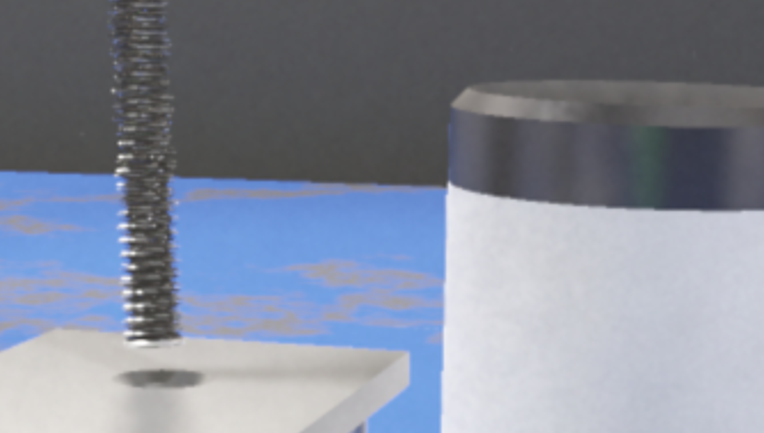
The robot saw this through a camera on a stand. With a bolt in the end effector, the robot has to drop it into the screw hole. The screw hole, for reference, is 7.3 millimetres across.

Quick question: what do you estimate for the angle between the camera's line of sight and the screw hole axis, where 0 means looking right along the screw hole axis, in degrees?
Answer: 79

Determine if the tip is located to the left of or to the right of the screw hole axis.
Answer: Left

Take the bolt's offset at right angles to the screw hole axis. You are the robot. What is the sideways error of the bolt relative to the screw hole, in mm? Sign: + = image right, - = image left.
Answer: -0.8 mm

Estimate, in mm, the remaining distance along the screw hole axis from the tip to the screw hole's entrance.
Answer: 2.6 mm

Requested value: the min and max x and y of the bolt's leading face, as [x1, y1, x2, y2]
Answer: [123, 342, 185, 348]

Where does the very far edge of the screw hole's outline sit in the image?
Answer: [162, 371]

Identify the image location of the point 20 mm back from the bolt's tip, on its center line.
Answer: [144, 132]

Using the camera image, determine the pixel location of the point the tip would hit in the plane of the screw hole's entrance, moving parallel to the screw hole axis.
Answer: [154, 372]

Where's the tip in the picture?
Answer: [154, 345]

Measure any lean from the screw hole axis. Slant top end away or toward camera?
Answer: toward

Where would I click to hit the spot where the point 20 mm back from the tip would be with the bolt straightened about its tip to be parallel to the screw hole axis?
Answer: [156, 133]

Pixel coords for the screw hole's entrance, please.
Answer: [162, 378]

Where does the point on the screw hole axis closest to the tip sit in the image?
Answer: [163, 351]

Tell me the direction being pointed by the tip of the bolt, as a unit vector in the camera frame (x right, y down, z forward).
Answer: [0.04, 1.00, 0.06]

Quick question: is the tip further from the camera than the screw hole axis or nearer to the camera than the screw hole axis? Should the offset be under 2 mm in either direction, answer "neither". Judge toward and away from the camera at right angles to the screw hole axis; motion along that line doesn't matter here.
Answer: Further

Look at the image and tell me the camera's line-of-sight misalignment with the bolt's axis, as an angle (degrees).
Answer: 85

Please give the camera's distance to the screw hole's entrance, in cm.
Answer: 21.8 cm

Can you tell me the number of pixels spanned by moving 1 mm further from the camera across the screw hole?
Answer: 2.0
